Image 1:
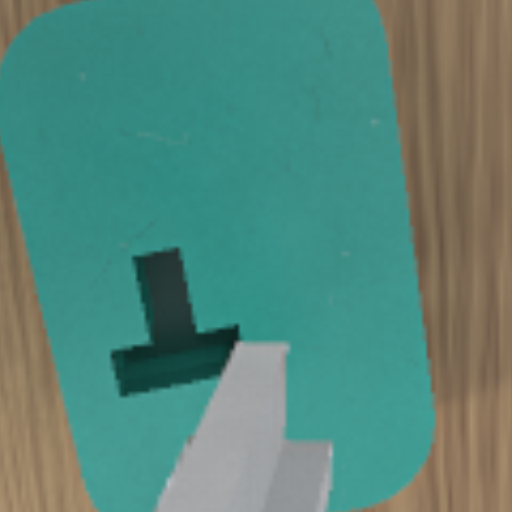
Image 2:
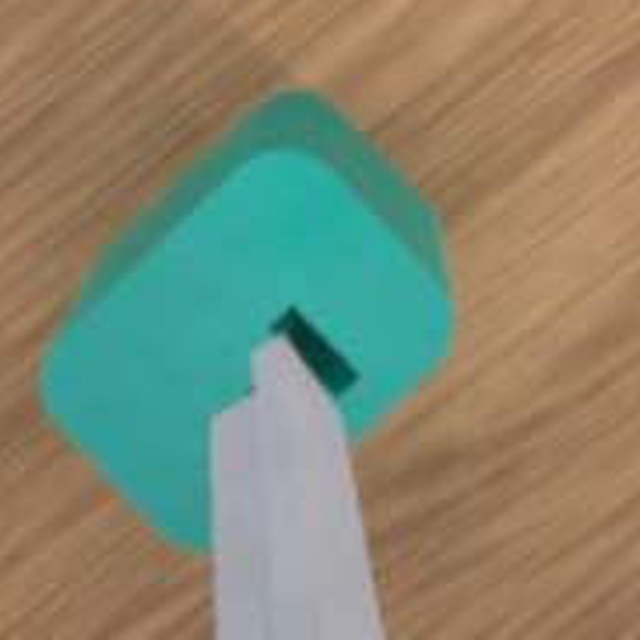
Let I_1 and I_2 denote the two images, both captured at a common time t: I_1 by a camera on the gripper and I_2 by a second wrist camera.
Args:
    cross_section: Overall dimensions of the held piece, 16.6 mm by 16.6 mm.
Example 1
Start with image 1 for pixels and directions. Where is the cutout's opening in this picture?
(169, 319)
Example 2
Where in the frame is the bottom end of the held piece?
(261, 414)
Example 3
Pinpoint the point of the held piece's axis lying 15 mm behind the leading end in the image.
(244, 460)
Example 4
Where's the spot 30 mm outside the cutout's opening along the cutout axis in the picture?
(166, 373)
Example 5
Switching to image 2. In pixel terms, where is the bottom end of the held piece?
(265, 402)
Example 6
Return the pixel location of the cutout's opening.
(292, 372)
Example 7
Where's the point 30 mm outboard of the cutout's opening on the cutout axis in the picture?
(279, 477)
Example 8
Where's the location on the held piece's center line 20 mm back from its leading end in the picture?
(275, 497)
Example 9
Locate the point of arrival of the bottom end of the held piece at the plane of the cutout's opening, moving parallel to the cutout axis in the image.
(280, 307)
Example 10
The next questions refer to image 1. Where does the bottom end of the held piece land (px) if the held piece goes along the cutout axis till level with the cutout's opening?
(252, 355)
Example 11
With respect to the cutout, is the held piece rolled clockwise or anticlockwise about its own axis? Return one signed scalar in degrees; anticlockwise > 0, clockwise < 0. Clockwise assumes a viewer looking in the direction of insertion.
-11.5
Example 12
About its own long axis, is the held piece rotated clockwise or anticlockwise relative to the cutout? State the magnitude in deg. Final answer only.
11.5° clockwise
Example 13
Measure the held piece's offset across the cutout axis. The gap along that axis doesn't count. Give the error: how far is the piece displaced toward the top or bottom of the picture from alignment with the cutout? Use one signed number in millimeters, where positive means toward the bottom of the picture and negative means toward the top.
+4.7 mm
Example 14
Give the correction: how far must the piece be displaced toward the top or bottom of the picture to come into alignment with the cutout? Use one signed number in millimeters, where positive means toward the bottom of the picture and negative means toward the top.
-4.7 mm
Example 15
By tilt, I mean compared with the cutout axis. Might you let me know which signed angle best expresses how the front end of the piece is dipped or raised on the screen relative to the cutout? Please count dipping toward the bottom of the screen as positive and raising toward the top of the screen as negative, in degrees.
-4.3°
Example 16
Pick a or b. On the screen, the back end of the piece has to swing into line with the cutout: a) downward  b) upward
b
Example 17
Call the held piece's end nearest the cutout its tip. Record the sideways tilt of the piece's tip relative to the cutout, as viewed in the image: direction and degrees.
Right, 9.1°
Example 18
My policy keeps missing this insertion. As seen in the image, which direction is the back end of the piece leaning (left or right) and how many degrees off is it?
Left, 9.1 degrees
